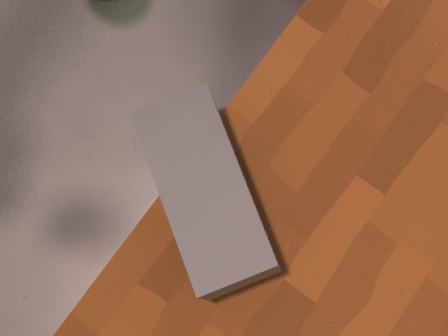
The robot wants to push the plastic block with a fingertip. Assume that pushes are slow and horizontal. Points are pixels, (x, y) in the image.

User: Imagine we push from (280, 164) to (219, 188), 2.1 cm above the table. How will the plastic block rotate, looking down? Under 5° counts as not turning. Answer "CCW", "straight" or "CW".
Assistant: straight
